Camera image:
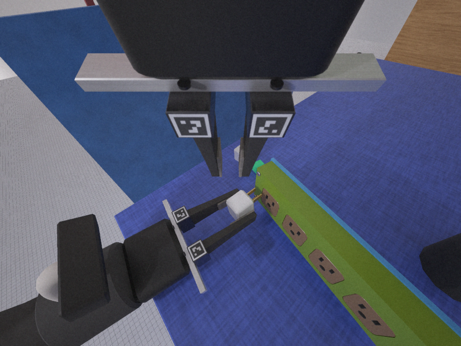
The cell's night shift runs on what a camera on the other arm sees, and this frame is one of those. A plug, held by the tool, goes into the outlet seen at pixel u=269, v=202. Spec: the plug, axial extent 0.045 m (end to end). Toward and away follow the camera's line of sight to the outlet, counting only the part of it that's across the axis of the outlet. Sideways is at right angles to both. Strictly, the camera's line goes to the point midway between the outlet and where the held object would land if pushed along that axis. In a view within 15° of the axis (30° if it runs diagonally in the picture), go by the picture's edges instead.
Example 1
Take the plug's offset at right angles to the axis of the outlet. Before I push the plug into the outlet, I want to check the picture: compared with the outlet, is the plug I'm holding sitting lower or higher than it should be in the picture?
higher
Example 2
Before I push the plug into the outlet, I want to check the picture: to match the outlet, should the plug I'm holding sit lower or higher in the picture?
lower
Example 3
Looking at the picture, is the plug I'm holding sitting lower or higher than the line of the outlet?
higher
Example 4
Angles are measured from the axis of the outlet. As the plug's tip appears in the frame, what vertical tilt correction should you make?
Tip tilted down
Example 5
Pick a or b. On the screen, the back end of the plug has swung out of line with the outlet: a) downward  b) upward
a
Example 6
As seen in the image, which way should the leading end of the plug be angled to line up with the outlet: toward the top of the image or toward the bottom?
bottom
